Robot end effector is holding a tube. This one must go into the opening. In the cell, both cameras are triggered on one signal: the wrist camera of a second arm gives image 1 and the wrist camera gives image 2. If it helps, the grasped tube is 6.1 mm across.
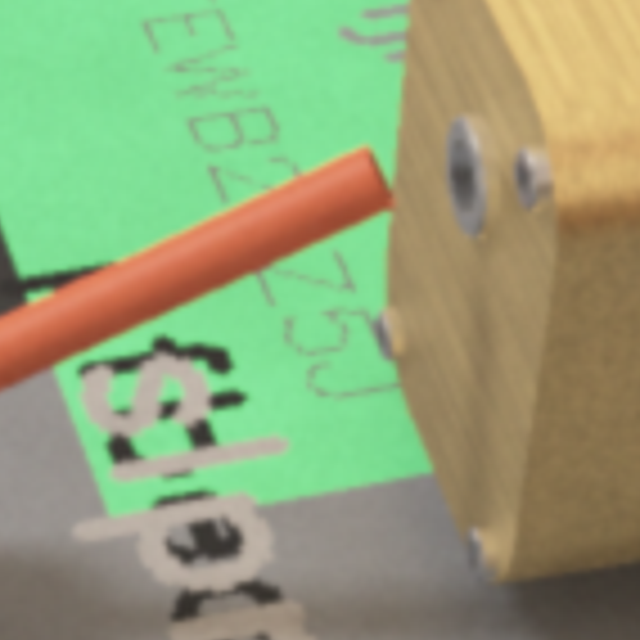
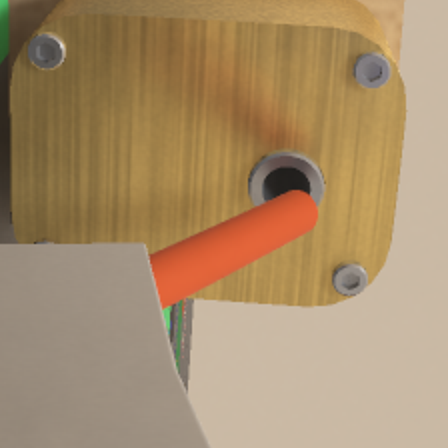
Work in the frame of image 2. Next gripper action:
Swing the tube's rear end 27 deg right and 9 deg to the far side, pivoting on its tip. Shift the tube 1.5 mm left. Then slide it straight in.
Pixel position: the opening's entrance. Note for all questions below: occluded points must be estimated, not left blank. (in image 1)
[462, 178]
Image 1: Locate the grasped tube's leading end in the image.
[380, 176]
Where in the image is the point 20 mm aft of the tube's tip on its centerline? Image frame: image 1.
[179, 270]
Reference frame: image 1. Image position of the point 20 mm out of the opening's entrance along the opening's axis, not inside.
[245, 207]
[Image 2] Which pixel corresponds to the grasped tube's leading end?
[297, 212]
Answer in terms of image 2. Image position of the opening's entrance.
[286, 189]
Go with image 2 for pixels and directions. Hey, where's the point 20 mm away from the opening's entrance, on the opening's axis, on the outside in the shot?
[287, 249]
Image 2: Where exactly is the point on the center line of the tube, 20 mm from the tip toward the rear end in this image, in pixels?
[223, 248]
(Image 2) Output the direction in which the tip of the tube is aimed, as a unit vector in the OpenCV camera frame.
[0.63, -0.16, 0.76]
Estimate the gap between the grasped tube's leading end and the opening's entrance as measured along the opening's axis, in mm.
7.8 mm
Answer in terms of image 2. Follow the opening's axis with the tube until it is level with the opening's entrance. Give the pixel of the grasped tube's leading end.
[296, 190]
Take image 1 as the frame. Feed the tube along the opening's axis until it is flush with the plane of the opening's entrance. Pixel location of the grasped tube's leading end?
[464, 164]
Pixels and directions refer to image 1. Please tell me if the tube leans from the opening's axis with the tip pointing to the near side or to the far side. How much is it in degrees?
Near side, 23 deg
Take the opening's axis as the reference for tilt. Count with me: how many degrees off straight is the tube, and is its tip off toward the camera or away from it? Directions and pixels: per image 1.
23 degrees, toward the camera.
